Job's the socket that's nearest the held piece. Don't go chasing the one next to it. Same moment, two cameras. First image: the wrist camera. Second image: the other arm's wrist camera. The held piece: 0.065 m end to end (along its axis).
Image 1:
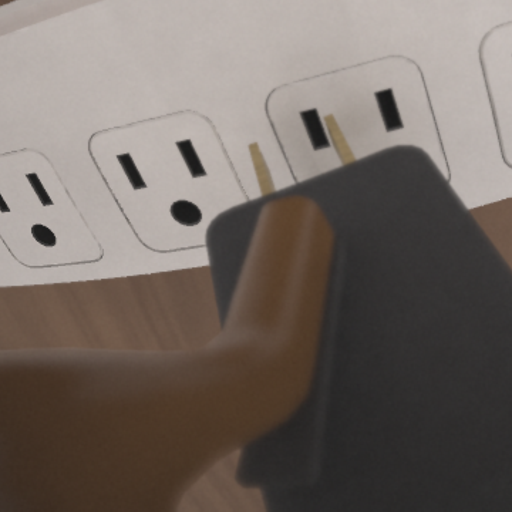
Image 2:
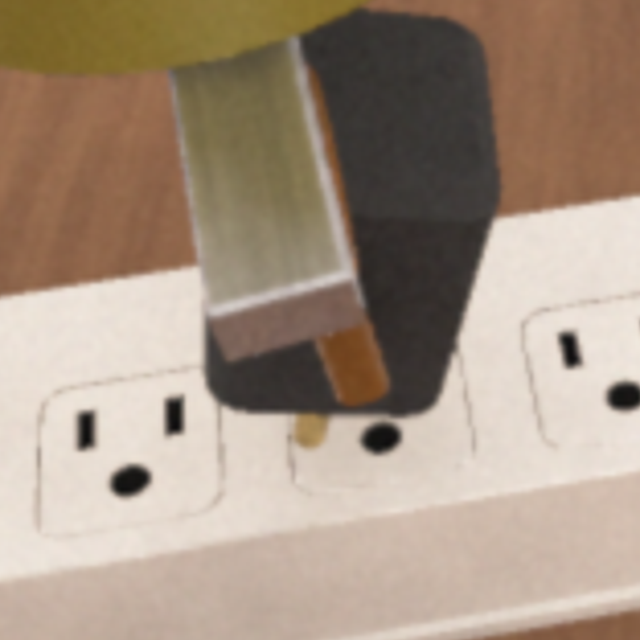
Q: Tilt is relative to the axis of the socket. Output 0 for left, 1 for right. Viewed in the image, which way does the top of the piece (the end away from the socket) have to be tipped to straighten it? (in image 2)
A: 0
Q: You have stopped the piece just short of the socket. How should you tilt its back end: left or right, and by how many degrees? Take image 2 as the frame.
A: Left, 14°
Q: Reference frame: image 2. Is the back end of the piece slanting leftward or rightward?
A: It slants rightward.
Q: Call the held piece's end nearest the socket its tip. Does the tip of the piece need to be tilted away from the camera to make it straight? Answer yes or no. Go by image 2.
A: no
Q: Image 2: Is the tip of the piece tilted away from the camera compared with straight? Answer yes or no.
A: yes
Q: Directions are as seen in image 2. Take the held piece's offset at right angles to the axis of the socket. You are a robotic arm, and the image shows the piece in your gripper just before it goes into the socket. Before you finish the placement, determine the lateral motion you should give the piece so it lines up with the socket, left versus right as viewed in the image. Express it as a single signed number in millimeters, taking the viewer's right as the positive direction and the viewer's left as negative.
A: +9 mm
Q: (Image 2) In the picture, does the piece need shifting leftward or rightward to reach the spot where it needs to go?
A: It needs shifting rightward.
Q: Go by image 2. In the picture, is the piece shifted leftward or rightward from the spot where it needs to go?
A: It's shifted leftward.
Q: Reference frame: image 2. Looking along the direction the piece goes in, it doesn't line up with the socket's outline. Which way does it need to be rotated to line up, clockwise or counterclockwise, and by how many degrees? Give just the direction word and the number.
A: counterclockwise 2
